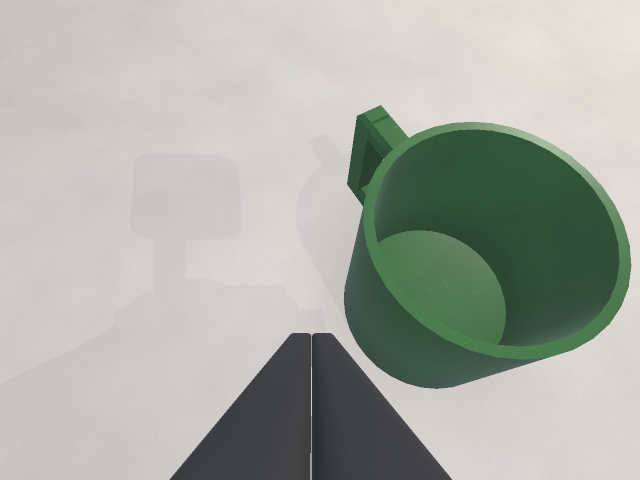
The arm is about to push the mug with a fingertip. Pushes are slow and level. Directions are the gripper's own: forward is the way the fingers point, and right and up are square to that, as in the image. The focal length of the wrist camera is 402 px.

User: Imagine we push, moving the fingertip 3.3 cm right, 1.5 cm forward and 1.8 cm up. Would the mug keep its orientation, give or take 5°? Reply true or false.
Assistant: true

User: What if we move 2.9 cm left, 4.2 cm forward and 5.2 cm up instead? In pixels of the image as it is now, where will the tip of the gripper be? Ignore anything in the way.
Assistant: (238, 167)

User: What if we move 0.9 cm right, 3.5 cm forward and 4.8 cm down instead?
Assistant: (332, 400)

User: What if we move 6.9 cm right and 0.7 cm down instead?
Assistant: (519, 359)

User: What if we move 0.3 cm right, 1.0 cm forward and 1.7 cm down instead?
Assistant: (320, 371)

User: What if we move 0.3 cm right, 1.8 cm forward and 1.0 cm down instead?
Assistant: (319, 340)
